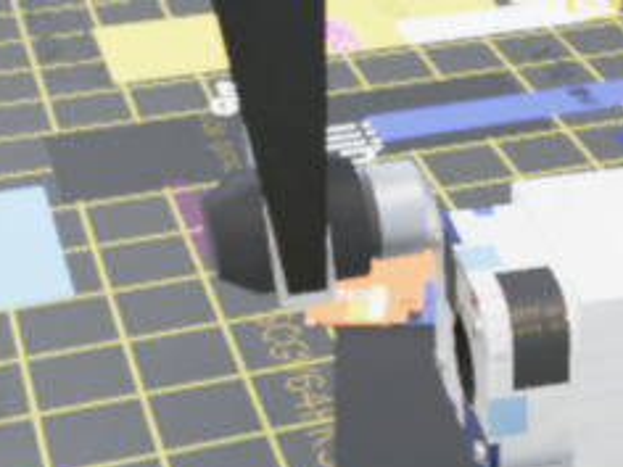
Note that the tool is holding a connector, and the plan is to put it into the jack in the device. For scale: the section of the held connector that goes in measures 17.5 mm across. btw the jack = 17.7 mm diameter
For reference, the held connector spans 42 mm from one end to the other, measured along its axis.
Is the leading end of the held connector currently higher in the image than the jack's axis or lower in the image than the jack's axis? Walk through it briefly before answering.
Tip at (428, 205), jack at (463, 359)
Gap along the axis ≈ 2.3 mm
Pushed straight in, it lands at (439, 203)
Its miss has a component of 157.7 px up in the image
Scale that way ≈ 5.33 px/mm
Offset = 157.7 / 5.33 = 29.6 mm
Final answer: higher
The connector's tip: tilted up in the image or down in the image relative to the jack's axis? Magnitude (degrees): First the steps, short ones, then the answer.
Tip at (428, 205)
30 mm back along its center line: (273, 229)
If it were straight, that would be at (271, 223)
The difference has a component of 6.0 px down in the image
At about 5.59 px/mm, that's 6.0 / 5.59 = 1.1 mm
Its back end leans asin(1.1 / 30) = 2° that way, so its tip points up in the image
Final answer: up, 2°
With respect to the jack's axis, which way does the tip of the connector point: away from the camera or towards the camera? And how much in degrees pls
away, 3°
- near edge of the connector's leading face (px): (435, 202)
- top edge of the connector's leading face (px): (422, 172)
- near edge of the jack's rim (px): (472, 360)
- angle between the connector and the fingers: 89°
